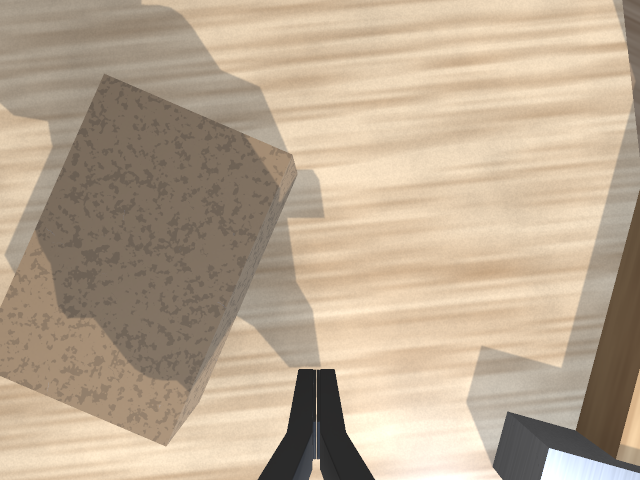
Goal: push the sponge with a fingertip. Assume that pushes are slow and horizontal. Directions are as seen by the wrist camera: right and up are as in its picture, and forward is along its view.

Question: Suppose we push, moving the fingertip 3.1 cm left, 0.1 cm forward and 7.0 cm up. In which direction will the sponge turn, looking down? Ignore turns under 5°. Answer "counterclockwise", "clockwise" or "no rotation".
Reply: counterclockwise

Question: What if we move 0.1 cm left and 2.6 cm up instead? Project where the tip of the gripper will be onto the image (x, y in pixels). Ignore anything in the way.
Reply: [312, 314]

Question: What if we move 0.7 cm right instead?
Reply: [334, 387]
